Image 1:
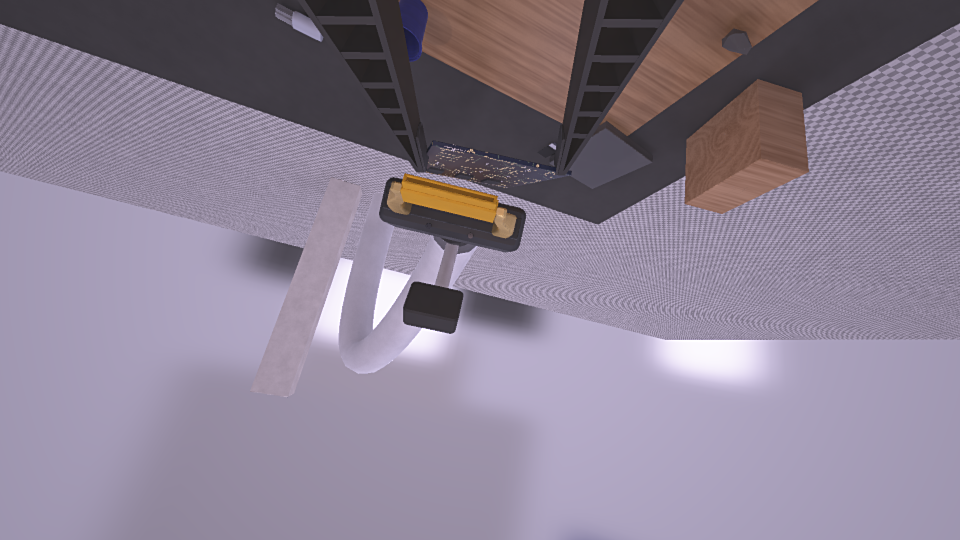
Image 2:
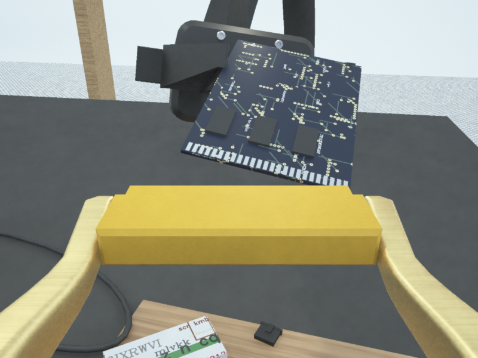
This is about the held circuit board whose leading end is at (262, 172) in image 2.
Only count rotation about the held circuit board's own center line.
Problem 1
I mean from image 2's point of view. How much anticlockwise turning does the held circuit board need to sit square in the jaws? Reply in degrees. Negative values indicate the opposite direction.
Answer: -7

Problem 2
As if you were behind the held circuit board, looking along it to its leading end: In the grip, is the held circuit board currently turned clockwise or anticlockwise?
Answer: clockwise

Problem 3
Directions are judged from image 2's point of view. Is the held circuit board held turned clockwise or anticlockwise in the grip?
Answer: anticlockwise

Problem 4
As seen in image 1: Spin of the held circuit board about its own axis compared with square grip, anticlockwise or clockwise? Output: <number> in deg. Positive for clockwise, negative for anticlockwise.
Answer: +7
